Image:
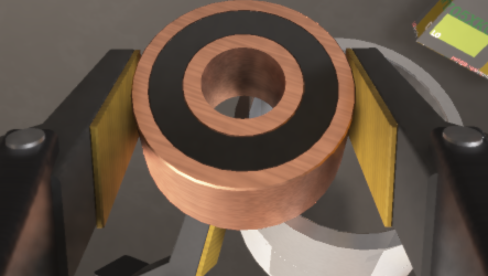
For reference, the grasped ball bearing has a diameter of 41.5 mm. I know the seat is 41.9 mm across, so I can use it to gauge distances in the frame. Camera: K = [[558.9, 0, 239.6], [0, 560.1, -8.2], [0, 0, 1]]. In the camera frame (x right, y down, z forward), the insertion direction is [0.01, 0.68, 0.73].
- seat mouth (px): (348, 128)
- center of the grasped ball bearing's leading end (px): (243, 128)
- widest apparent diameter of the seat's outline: 210 px
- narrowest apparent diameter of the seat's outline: 177 px
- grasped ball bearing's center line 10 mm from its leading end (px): (243, 102)
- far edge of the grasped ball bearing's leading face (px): (259, 49)
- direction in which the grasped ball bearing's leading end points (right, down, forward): [0.01, 0.68, 0.73]
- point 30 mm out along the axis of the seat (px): (372, 38)
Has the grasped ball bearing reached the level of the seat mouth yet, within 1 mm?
yes
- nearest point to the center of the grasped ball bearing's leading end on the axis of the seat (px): (348, 128)
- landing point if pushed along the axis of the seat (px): (243, 128)
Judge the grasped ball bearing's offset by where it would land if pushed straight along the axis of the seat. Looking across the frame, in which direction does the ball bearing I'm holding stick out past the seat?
To the left.
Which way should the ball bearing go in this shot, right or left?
It should go right.
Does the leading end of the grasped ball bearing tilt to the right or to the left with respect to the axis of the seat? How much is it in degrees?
0.0°
